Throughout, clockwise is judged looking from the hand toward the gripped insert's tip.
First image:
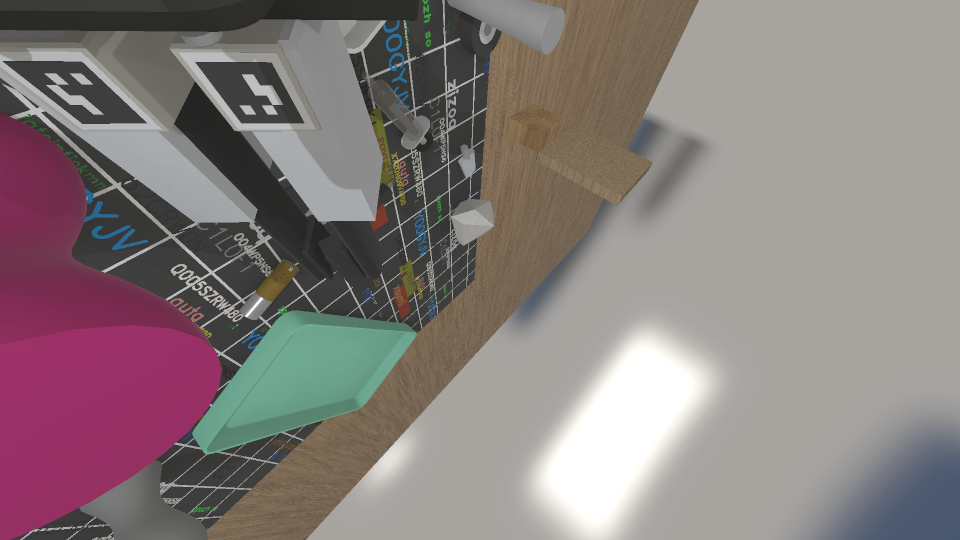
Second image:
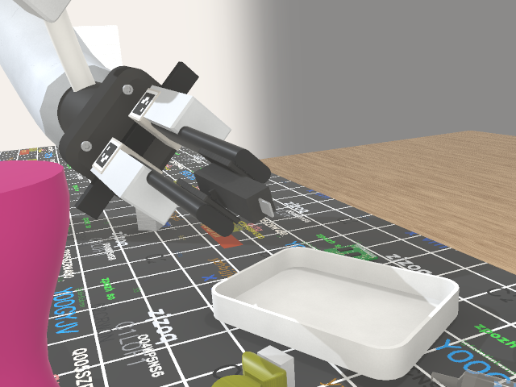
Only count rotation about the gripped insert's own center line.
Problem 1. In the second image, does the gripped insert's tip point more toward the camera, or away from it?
toward
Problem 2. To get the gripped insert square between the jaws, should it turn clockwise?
yes
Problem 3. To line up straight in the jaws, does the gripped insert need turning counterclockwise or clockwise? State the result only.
clockwise
